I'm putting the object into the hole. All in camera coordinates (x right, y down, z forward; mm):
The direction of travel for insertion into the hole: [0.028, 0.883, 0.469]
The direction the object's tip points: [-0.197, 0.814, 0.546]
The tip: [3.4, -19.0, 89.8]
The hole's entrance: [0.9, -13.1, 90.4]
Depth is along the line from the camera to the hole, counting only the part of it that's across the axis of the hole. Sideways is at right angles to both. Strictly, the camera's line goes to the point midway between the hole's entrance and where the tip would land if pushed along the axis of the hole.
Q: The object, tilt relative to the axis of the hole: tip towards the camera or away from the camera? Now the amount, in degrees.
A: Away, 6 degrees
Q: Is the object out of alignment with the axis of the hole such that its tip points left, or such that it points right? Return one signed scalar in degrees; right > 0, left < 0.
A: -13
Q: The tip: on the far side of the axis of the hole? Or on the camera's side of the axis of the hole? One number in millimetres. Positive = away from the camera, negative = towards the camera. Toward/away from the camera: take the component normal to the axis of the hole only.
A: 2
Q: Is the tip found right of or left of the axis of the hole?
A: Right
